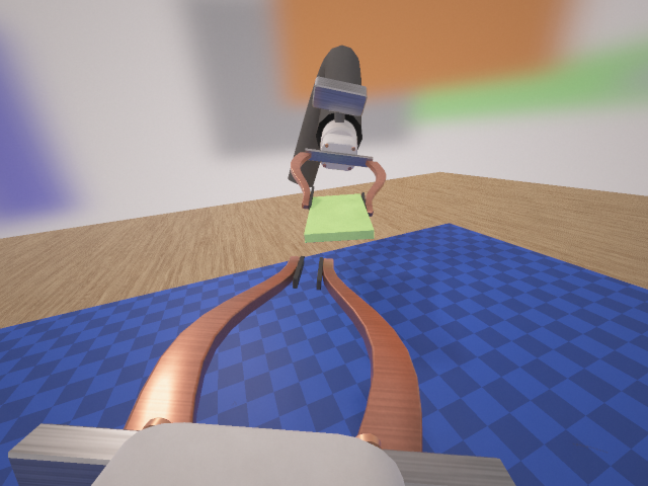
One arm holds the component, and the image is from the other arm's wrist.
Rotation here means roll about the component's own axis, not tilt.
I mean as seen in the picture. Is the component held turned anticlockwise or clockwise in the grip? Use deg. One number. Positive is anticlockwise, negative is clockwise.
11
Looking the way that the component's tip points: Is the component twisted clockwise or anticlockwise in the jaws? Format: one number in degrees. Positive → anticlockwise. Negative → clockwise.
-11
